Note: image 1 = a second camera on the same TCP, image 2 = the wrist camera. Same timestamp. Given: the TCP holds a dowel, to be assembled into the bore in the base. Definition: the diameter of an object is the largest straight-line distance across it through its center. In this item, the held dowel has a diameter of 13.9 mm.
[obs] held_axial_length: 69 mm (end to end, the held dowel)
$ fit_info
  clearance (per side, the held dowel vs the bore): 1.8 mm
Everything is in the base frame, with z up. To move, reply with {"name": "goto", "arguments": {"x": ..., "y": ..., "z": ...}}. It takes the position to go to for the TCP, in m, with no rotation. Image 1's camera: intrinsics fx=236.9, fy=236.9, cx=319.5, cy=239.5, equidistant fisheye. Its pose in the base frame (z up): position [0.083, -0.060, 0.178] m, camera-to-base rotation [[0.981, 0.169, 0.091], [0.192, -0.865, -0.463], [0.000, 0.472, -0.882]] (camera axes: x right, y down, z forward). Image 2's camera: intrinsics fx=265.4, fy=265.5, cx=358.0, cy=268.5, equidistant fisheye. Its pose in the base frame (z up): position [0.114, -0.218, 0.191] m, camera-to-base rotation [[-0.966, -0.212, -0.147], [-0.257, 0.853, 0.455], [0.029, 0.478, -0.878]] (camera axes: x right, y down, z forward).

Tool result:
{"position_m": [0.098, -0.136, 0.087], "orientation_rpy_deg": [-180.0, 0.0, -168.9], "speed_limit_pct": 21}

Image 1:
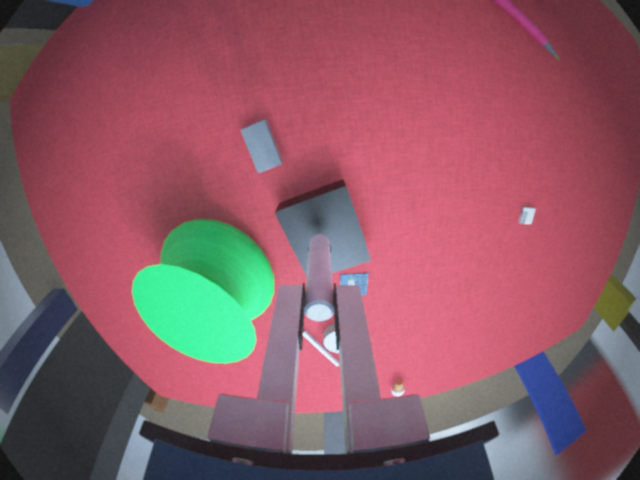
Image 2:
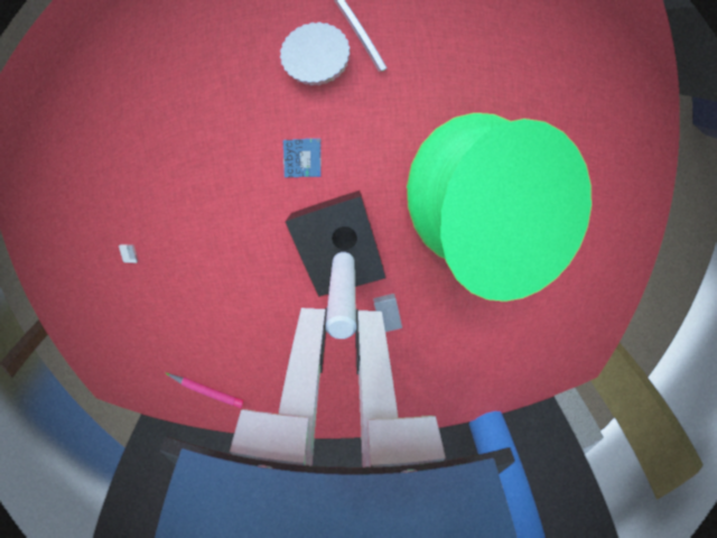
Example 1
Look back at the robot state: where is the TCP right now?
[0.098, -0.136, 0.087]
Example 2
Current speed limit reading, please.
21%
